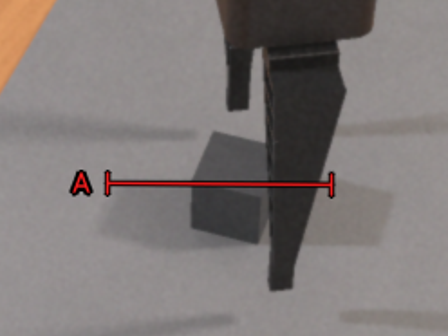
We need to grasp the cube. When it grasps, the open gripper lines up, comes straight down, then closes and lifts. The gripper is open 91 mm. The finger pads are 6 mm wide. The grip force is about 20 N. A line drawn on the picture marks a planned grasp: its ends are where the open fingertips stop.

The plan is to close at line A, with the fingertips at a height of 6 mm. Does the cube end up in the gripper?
Yes
